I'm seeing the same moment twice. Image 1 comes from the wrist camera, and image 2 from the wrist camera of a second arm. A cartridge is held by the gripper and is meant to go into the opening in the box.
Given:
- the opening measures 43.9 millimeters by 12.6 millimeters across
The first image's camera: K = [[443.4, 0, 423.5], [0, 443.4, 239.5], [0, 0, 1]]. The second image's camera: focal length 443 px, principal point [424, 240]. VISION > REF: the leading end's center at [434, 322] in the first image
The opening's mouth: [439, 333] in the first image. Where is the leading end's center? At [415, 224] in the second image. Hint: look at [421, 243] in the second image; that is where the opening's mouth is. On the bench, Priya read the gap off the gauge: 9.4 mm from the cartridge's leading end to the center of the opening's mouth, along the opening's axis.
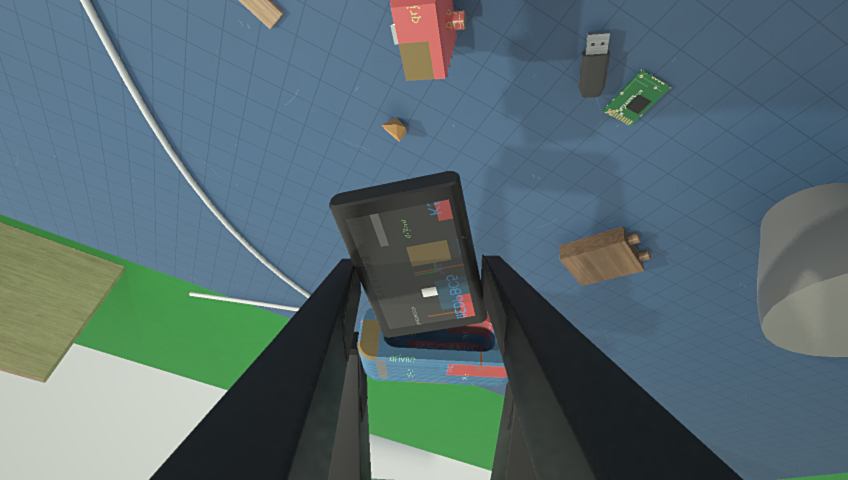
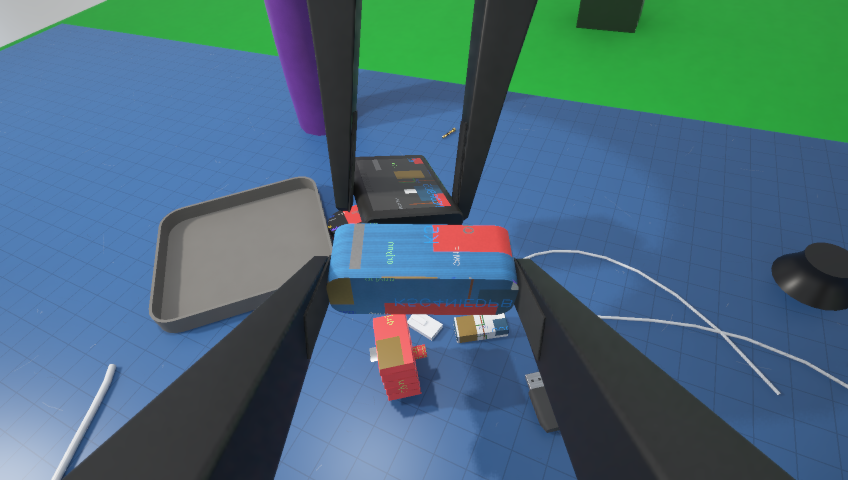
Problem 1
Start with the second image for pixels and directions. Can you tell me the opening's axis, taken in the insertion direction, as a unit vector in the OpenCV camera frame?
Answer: [0.01, 0.77, -0.64]
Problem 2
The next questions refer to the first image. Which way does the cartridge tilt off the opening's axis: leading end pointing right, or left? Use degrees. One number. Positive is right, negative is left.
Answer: 15
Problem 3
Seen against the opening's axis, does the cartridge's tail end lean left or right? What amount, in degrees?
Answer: 15° left
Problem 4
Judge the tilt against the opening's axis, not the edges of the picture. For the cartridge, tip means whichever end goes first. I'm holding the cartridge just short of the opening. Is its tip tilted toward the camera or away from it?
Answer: Toward the camera.
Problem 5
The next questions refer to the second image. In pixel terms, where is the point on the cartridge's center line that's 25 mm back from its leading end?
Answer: [401, 194]
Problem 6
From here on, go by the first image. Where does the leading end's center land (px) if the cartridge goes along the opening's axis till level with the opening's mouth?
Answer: [433, 333]
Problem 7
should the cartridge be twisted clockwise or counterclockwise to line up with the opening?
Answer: clockwise
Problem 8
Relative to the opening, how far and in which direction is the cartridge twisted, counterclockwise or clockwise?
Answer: It's twisted 5° counterclockwise.
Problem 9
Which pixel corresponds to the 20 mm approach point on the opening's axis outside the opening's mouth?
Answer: [442, 310]
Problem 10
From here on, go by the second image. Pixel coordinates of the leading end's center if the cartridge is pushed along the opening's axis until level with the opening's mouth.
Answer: [415, 243]
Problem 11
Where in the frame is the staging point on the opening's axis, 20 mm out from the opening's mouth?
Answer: [421, 204]
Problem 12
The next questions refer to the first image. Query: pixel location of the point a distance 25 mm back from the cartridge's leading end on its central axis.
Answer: [419, 273]
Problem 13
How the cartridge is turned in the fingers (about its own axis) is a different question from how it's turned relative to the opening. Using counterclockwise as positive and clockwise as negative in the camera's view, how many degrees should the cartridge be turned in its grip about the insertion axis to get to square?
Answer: +2°
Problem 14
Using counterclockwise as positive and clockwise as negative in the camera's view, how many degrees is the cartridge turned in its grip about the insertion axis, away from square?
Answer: -2°
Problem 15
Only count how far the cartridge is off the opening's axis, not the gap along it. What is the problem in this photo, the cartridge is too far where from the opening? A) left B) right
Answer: A
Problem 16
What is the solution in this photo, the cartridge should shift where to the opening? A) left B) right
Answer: B
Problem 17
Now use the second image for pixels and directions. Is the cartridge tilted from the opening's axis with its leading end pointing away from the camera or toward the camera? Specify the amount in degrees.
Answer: 17° toward
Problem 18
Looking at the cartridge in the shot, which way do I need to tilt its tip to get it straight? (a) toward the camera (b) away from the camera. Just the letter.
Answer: b
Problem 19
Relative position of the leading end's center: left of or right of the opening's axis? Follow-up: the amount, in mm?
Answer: 2 mm left
